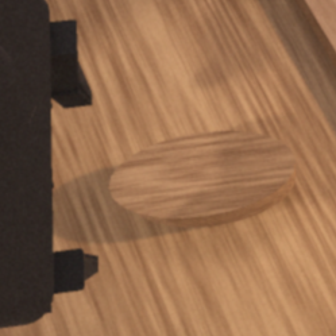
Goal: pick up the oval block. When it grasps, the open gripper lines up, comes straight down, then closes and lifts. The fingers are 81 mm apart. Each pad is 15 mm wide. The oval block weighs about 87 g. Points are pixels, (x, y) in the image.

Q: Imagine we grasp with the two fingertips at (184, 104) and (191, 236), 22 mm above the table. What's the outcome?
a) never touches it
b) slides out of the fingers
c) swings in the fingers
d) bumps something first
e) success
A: e
